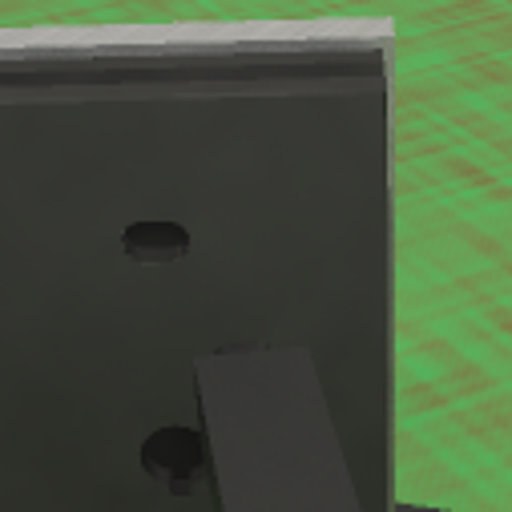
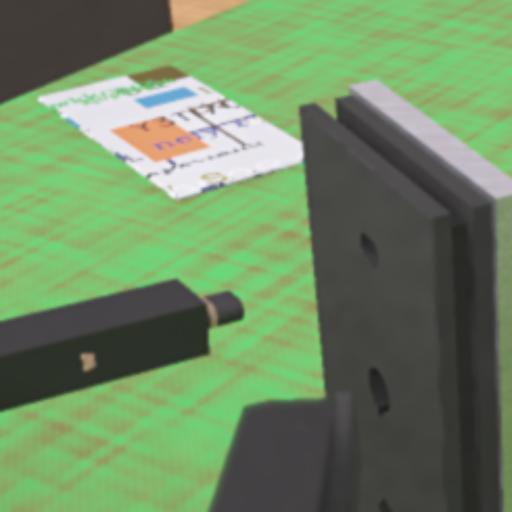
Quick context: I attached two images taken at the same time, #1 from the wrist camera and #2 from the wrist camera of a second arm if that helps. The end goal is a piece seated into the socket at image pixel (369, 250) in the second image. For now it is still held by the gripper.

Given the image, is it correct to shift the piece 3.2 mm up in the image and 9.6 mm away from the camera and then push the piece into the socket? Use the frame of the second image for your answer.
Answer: Not yet. Swing the piece's tail end 9.2 deg away from the camera, pivoting on its tip. Then make that move, and guide it straight in.
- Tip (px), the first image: [243, 359]
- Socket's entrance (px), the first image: [155, 242]
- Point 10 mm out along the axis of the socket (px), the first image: [150, 289]
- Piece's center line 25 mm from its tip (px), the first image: [279, 498]
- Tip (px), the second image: [235, 305]
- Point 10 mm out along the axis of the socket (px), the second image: [313, 264]
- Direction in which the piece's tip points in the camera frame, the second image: [0.78, -0.24, 0.58]
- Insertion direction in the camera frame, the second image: [0.86, -0.25, 0.44]
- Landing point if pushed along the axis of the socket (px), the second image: [393, 263]
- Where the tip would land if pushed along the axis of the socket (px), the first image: [247, 223]

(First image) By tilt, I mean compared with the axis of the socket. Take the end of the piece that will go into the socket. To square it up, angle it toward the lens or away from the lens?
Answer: Toward the lens
